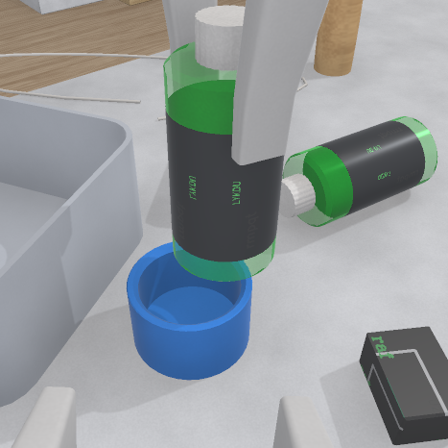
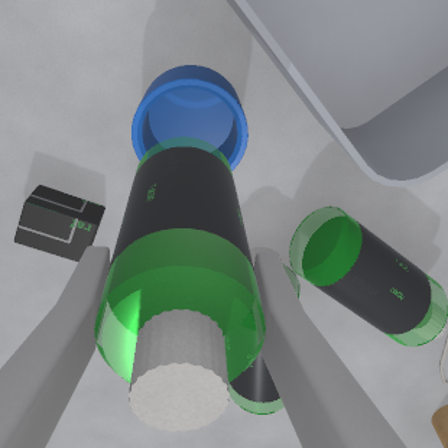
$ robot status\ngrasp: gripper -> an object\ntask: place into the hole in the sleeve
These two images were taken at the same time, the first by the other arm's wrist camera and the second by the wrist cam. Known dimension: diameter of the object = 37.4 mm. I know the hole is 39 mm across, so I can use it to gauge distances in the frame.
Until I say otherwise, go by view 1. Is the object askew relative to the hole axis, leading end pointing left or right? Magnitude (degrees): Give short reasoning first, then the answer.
Leading end at (223, 250)
50 mm back along its center line: (226, 129)
If it were straight, that would be at (225, 131)
The difference has a component of 1.2 px right
At about 3.2 px/mm, that's 1.2 / 3.2 = 0.4 mm
Its tail end leans asin(0.4 / 50) = 0° that way
Answer: 0°
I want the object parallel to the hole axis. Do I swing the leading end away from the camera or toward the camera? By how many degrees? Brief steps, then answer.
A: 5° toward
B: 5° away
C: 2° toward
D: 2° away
If it were straight, the object would be seen about 47° from end-on
It's seen about 49° from end-on
Its tail end leans 49 - 47 = 2° away from the camera, so its leading end points toward the camera
Answer: D
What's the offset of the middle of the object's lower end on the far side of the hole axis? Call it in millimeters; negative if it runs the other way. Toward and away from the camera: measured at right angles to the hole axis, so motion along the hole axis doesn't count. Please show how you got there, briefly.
View 1: leading end at (223, 250), hole at (189, 280)
View 2: leading end at (184, 179), hole at (189, 136)
Let g be the gap along the axis, d the offset away from view 1's camera, and s the offset to the right in view 1
s ≈ 12.9 mm
In view 1 it looks 10.7 mm out along the axis: 0.7 g + 0.72 d - 0.03 s = 10.7
In view 2 it looks -1.0 mm across the axis (right is positive): 0.91 d - 0.41 s = -1.0
Solving: g = 11.0 mm, d = 4.7 mm
Answer: 4.7
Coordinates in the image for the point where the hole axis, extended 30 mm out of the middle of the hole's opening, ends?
(186, 219)
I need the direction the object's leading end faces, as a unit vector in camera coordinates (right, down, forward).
[0.00, 0.79, 0.61]
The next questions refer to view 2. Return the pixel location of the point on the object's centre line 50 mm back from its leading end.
(182, 268)
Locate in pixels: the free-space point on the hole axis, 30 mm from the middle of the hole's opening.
(187, 168)
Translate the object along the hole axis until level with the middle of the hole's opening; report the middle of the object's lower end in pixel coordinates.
(185, 166)
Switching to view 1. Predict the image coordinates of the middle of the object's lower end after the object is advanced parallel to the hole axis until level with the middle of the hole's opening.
(223, 271)
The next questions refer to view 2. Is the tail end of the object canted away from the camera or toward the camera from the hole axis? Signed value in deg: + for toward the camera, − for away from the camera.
-1
